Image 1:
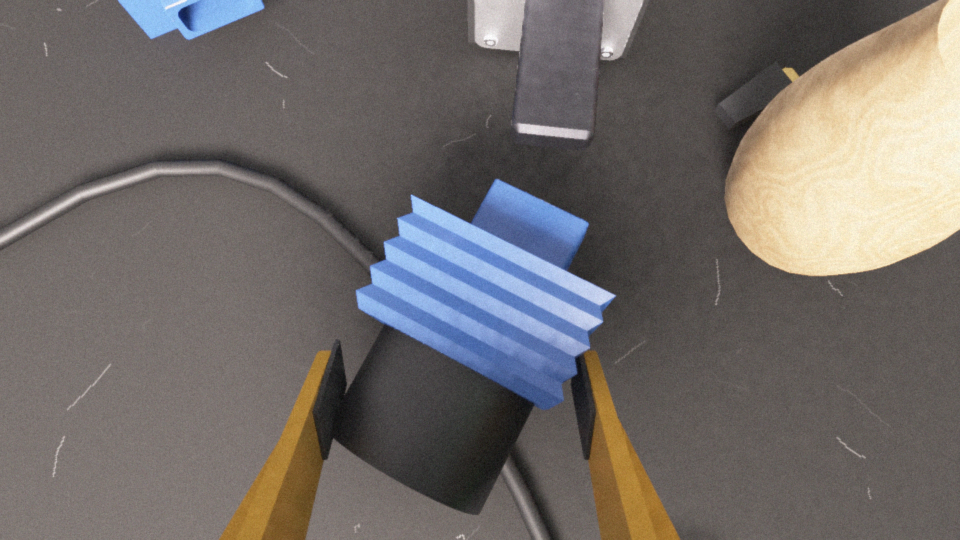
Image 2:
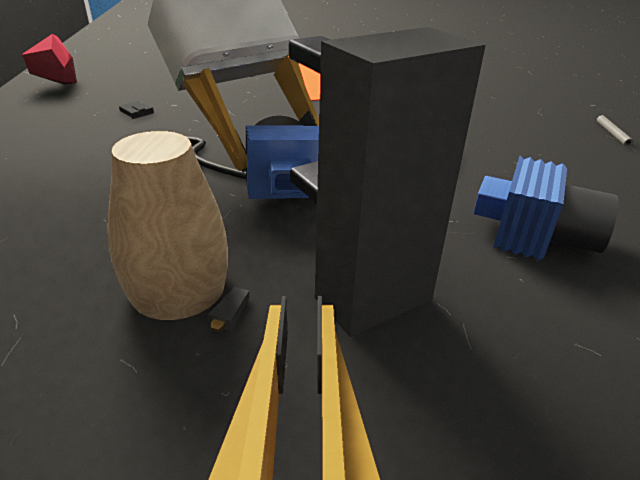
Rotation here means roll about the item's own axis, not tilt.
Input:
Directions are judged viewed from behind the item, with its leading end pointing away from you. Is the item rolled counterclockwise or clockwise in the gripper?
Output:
Counterclockwise
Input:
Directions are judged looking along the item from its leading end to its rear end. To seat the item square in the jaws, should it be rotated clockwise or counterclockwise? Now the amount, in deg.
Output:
Counterclockwise, 4 degrees
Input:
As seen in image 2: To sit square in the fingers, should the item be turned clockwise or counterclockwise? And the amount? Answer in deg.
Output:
Counterclockwise, 4 degrees
